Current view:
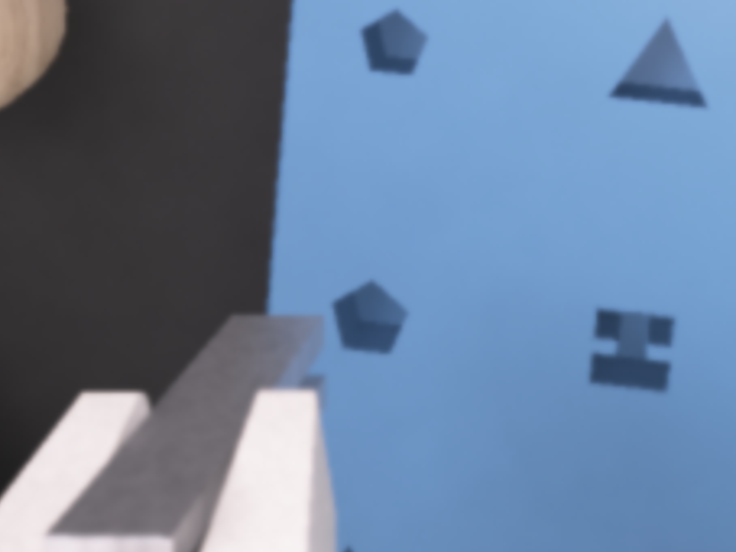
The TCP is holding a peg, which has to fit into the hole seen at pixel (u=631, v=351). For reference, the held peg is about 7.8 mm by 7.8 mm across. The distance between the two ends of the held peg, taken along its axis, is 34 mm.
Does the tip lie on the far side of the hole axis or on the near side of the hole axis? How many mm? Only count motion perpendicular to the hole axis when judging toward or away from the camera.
Near side, 3.7 mm

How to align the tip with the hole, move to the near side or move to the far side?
Far side

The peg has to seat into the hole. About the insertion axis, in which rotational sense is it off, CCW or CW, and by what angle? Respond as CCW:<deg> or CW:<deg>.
CCW:6

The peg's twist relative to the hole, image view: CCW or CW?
CCW

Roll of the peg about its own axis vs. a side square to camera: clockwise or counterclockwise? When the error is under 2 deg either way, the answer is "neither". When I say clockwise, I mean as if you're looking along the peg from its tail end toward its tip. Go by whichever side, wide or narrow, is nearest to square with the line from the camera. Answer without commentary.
Counterclockwise

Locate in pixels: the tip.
(280, 359)

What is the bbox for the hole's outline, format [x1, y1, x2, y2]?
[590, 309, 673, 392]

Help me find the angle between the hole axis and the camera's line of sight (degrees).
23 deg

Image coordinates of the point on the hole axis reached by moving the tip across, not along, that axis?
(613, 530)

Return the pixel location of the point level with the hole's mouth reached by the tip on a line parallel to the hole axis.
(378, 221)
